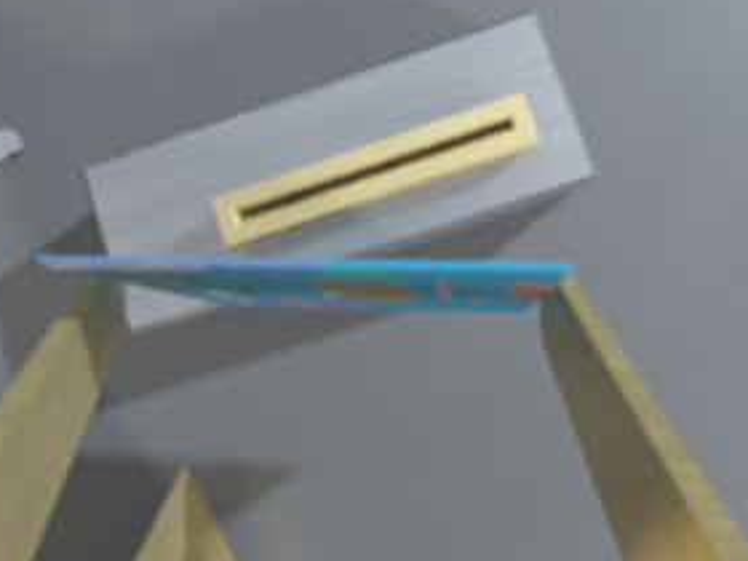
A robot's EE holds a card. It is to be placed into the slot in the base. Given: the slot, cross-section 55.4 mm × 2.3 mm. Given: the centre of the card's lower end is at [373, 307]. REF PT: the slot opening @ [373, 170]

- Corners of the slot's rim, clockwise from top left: [235, 211], [509, 117], [514, 128], [239, 222]
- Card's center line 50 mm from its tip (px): [338, 288]
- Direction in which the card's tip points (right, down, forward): [0.15, 0.22, 0.96]
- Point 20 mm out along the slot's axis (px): [364, 159]
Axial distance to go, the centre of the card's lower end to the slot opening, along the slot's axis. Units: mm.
Hard to tell from nearly end-on: roughly 0 to 7 mm. A side view would help.
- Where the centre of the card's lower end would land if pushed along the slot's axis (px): [374, 306]
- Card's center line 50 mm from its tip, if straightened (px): [347, 324]
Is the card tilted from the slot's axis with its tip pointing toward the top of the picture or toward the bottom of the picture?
Down
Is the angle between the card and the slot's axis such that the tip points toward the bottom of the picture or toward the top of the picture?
Down
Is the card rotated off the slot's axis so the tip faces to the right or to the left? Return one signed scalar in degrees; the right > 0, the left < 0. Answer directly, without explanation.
+1
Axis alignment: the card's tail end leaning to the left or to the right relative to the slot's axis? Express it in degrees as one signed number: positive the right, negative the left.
-1
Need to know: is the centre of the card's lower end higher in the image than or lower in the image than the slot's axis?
Lower
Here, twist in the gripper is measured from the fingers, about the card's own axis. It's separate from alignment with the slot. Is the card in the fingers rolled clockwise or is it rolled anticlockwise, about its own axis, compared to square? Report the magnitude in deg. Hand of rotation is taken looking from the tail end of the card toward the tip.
0 deg
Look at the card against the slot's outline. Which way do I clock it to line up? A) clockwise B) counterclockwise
B
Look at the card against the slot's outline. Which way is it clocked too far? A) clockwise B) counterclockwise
A
